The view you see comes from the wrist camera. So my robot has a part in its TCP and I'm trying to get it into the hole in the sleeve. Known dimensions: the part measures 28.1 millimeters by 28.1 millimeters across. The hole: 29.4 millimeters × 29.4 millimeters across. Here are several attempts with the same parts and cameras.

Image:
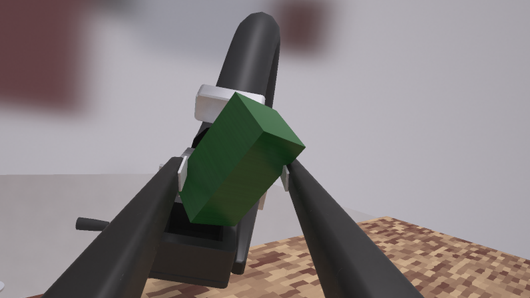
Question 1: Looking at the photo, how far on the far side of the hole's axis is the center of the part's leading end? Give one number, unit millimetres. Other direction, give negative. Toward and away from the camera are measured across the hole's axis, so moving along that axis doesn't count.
2
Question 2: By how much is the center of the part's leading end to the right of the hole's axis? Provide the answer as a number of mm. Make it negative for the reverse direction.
3
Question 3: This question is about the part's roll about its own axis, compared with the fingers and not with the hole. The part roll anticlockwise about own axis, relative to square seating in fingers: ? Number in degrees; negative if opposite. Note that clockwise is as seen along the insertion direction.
28
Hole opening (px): (195, 220)
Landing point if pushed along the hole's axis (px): (201, 218)
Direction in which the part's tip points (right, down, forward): [-0.57, 0.70, 0.44]

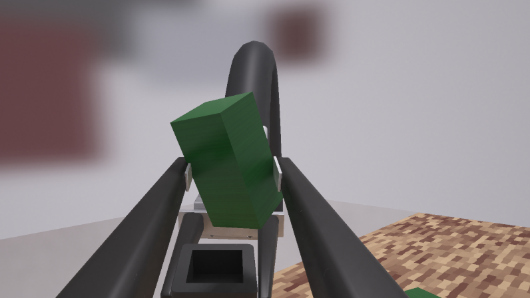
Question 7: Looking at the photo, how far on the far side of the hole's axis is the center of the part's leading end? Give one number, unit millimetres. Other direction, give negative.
-1
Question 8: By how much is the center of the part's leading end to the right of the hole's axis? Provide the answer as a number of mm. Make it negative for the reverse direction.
18
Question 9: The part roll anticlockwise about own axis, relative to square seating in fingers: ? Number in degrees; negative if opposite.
-31
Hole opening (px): (216, 265)
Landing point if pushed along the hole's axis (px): (247, 266)
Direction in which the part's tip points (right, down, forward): [0.31, 0.87, 0.37]

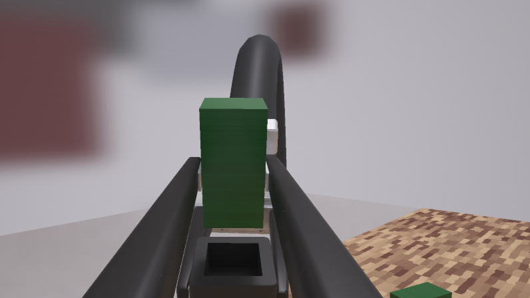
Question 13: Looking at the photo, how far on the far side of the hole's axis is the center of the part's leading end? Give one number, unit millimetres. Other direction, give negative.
0
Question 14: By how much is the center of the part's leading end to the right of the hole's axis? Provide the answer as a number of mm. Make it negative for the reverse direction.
0
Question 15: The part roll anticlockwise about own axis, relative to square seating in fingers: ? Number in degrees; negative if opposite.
0
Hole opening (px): (233, 258)
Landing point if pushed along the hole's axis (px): (233, 258)
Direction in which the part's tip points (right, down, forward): [0.00, 0.93, 0.38]

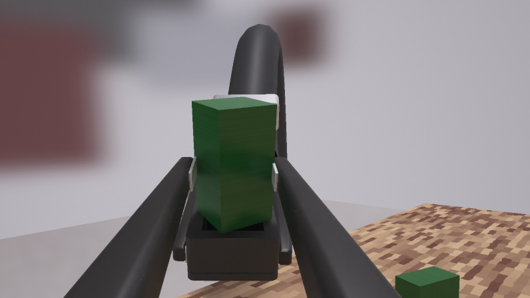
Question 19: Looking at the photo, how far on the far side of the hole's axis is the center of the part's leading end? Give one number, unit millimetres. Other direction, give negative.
0
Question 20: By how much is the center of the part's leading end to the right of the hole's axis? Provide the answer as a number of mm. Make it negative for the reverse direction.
0
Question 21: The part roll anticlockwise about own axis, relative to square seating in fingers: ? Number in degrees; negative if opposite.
29
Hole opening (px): (232, 215)
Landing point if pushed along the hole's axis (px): (233, 215)
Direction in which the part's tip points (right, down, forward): [0.00, 0.93, 0.36]

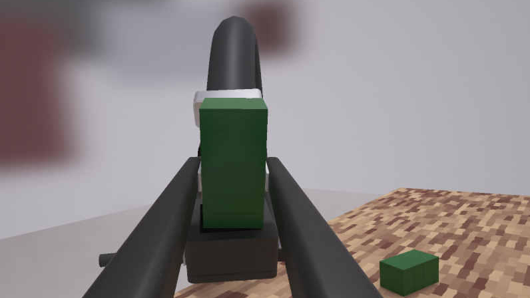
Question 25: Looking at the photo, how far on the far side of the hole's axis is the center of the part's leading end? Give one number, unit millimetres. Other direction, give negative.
1
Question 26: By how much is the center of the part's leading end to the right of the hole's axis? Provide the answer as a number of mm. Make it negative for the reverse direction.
2
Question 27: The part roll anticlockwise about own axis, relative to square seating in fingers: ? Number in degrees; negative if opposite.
0
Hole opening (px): (229, 216)
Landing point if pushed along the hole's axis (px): (233, 214)
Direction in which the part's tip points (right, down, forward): [0.00, 0.93, 0.38]

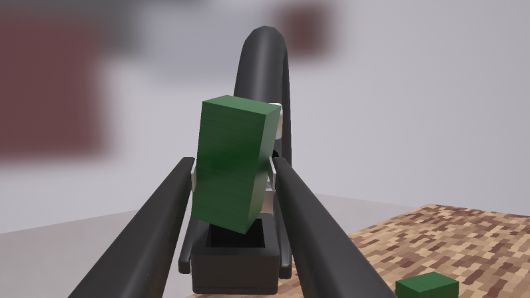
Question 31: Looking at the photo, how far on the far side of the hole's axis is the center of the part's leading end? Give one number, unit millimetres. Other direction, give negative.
-3
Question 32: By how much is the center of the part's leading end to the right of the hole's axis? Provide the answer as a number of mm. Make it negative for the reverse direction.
-4
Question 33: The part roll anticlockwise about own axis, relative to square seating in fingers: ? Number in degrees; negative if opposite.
-21
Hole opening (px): (235, 231)
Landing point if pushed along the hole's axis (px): (228, 234)
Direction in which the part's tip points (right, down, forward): [-0.14, 0.92, 0.38]

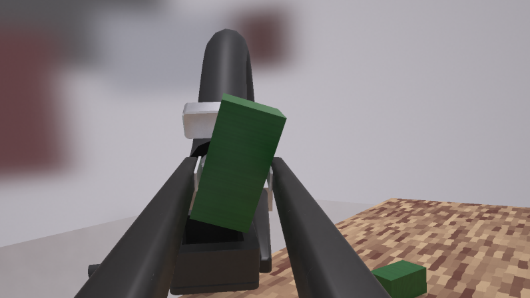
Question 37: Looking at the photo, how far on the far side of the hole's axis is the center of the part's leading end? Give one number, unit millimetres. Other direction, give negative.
0
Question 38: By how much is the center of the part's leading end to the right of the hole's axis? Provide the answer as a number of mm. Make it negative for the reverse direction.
4
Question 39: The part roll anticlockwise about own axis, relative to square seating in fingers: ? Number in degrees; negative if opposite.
0
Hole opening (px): (212, 227)
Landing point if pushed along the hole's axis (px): (220, 226)
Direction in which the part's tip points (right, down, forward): [-0.28, 0.91, 0.32]
